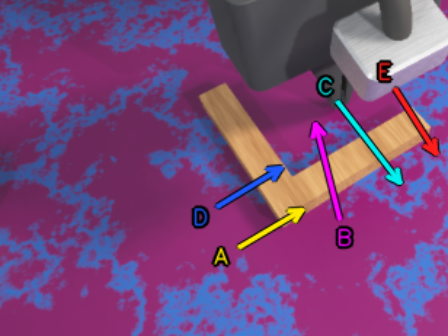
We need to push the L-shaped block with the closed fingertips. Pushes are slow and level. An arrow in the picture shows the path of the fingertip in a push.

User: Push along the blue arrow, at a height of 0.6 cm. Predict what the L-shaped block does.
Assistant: It slides along with almost no turn.
